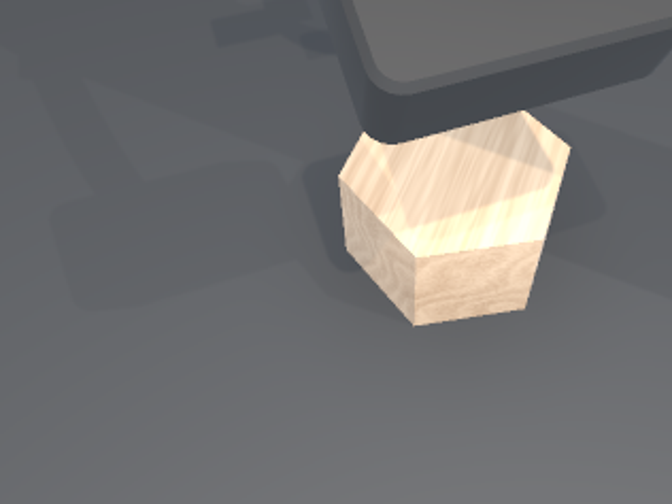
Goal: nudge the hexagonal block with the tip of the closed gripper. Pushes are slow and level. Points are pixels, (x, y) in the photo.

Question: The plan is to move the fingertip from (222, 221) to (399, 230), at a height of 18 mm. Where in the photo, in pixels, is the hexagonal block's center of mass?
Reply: (453, 200)

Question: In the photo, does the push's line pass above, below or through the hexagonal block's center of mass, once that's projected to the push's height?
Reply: Below it

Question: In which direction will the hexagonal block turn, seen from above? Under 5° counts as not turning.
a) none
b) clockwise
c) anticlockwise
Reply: c
